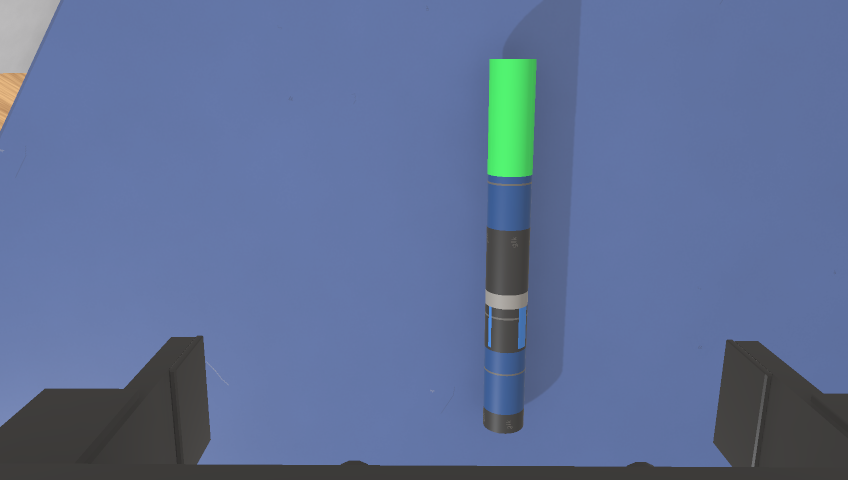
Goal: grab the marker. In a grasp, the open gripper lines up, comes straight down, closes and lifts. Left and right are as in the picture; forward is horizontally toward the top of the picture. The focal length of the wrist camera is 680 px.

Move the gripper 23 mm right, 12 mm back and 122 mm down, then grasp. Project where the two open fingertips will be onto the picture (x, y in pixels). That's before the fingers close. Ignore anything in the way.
[368, 270] and [638, 273]

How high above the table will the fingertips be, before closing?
6 mm

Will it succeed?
Yes

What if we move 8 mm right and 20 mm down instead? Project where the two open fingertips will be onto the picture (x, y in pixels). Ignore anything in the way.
[267, 348] and [715, 352]

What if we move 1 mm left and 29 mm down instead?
[240, 333] and [664, 336]
